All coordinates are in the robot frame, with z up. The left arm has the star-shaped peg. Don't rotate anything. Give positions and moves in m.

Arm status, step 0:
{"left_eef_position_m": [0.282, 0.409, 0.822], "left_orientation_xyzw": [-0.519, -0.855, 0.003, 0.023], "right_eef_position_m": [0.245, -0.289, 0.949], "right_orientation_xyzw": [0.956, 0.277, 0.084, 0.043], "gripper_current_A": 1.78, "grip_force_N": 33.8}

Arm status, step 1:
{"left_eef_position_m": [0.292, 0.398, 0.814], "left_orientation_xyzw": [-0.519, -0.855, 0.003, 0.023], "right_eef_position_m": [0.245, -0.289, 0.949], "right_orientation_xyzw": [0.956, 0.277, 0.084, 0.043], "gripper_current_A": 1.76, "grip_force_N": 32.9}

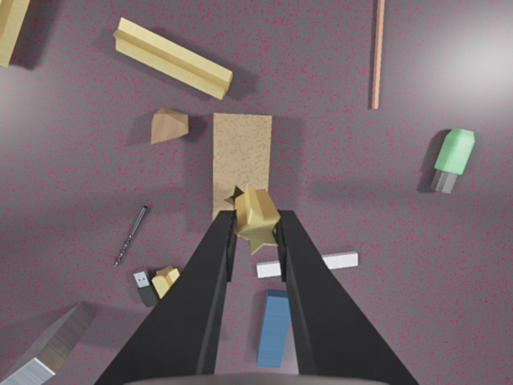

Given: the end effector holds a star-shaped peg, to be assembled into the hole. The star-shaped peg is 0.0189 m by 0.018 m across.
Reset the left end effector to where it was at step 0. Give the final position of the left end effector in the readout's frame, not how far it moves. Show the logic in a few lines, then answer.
Now at [0.292, 0.398, 0.814]
Move by [-0.010, 0.011, 0.008]
x: 0.292 - 0.010 = 0.282
y: 0.398 + 0.011 = 0.409
z: 0.814 + 0.008 = 0.822
Final answer: [0.282, 0.409, 0.822]
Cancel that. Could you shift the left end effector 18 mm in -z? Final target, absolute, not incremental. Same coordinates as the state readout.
[0.292, 0.398, 0.796]
